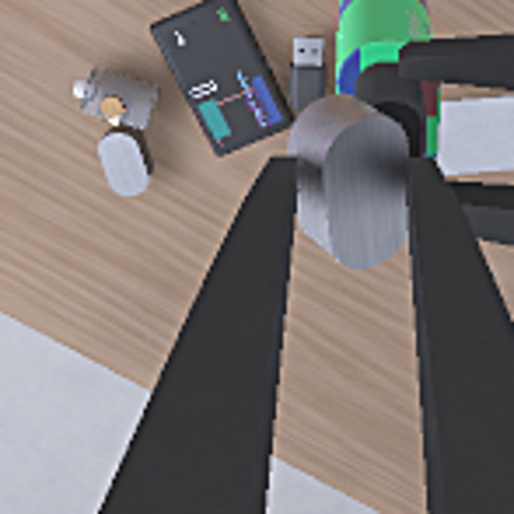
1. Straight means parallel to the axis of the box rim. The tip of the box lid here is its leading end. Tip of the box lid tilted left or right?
Left
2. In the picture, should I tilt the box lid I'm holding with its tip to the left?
No
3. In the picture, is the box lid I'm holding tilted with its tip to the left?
Yes
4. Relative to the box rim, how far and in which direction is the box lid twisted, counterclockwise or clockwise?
It's twisted 6° counterclockwise.
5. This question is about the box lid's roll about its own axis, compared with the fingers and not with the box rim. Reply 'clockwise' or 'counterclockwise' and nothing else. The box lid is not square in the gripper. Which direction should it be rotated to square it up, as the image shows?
clockwise
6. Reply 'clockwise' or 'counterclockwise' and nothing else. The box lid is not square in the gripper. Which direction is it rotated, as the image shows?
counterclockwise
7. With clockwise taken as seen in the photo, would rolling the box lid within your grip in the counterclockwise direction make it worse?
Yes
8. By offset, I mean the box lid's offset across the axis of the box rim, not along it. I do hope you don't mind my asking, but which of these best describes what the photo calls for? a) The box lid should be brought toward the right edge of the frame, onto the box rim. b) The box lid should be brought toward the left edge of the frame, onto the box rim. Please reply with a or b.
a
